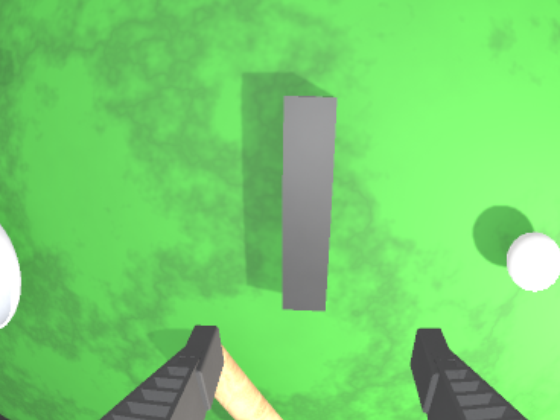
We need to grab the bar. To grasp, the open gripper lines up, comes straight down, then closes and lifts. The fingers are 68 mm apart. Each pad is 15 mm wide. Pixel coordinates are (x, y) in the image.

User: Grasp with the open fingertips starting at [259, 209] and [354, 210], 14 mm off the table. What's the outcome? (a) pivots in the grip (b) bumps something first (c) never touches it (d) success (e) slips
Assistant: d
